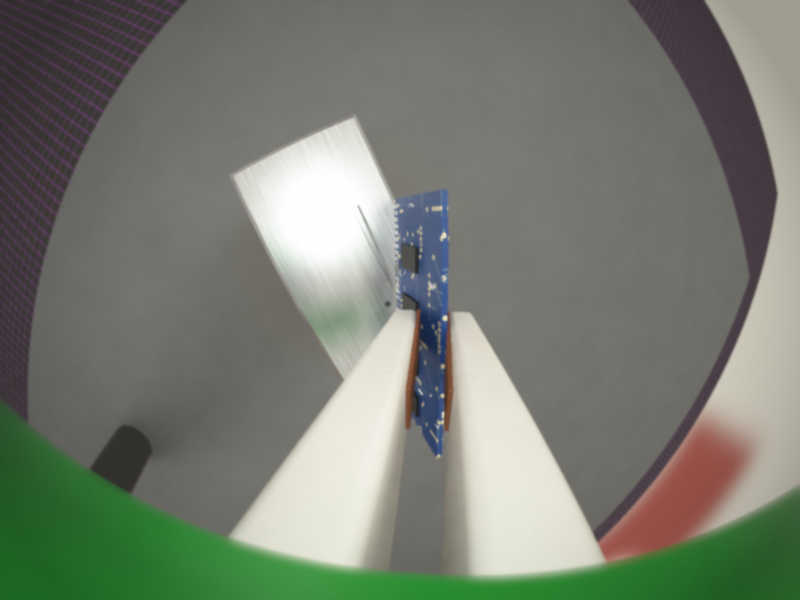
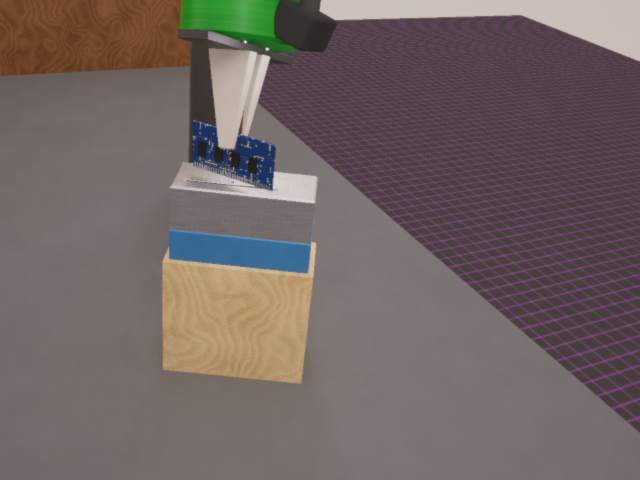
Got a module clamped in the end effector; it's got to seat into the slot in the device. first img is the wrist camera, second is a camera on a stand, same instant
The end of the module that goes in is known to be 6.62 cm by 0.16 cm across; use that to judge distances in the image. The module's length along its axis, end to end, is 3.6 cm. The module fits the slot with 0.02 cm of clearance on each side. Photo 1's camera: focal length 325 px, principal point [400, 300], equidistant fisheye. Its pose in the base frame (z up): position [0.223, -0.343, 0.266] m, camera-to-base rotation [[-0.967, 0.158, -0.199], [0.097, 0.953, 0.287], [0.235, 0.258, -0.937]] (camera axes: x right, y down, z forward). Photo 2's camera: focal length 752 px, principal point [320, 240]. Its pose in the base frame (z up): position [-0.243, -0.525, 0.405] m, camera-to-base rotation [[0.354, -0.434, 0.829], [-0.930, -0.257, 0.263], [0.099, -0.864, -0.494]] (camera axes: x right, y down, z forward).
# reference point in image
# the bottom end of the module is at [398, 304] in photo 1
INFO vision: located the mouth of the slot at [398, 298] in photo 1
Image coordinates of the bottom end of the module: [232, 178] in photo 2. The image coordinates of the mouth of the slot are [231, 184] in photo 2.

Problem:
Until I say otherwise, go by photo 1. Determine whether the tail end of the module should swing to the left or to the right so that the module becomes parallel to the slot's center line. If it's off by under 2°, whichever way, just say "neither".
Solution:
left
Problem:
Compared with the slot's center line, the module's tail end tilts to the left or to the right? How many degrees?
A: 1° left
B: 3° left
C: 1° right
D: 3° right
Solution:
D
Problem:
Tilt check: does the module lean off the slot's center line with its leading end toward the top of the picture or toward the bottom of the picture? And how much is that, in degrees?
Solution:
1° down
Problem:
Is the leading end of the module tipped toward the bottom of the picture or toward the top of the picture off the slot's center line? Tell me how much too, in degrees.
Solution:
1° down
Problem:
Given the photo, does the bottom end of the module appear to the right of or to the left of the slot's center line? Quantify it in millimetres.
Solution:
1.2 mm left
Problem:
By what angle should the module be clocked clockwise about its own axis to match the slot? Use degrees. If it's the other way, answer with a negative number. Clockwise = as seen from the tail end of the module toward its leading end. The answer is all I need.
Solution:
-23
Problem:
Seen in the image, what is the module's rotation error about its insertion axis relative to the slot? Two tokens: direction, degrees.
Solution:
clockwise 23
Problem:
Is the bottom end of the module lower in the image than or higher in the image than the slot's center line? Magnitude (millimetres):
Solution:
0.7 mm lower
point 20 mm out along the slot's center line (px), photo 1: [415, 316]
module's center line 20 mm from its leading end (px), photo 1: [419, 322]
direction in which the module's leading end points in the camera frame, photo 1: [-0.28, -0.24, 0.93]
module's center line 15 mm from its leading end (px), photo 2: [232, 159]
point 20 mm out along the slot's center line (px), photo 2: [232, 159]
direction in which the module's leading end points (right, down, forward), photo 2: [-0.10, 0.84, 0.54]
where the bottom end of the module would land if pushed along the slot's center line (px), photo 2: [231, 184]
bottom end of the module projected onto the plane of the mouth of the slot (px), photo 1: [395, 300]
